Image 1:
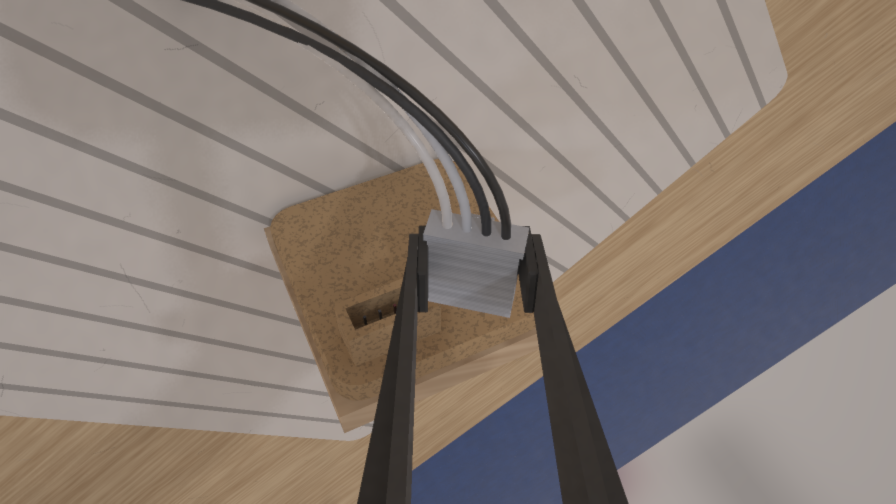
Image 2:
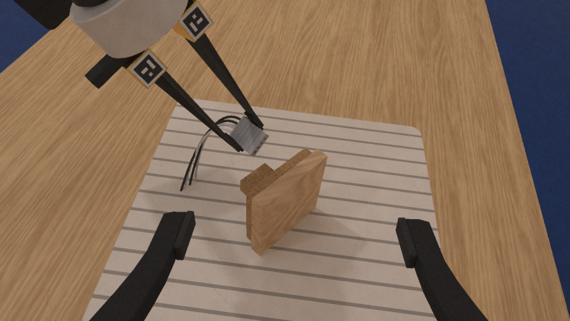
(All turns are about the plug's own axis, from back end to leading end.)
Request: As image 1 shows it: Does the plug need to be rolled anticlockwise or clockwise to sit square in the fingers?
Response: Anticlockwise
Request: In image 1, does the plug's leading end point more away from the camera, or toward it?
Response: Away
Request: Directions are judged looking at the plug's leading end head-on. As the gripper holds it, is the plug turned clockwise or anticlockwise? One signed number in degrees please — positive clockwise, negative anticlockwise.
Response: -13.7
